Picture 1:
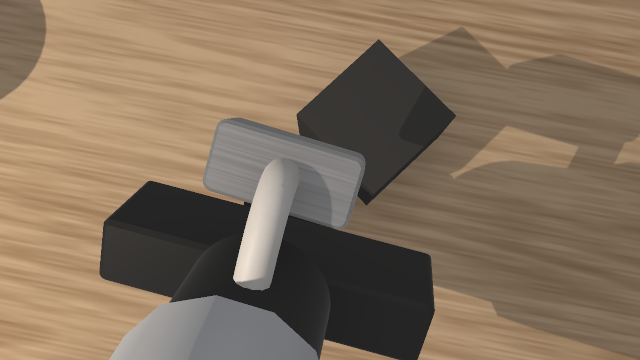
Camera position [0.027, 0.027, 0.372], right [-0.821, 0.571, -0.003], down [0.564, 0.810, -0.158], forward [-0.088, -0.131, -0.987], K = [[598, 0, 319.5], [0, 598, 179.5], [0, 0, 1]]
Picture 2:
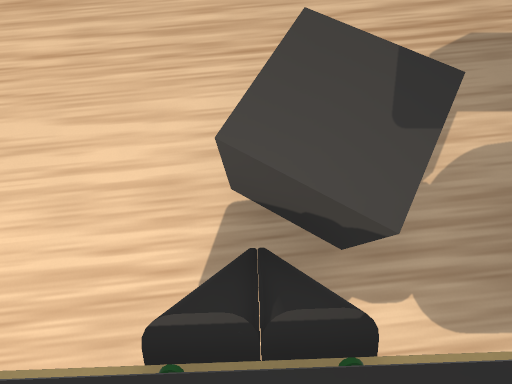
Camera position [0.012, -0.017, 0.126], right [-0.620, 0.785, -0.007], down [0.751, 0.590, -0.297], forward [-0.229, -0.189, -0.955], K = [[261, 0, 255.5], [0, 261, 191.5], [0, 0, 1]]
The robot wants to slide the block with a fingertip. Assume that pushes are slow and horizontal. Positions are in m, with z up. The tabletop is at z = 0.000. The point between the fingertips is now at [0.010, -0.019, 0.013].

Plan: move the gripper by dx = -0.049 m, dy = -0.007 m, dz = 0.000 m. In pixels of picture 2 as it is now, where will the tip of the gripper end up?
[310, 170]

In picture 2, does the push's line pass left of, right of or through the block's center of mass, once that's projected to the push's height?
Through it

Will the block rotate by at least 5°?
No.

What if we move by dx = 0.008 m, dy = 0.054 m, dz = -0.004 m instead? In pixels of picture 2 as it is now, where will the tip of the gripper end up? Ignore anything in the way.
[353, 373]

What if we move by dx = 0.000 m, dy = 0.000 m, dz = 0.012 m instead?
[257, 265]

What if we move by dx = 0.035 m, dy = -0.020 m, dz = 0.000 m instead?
[165, 304]
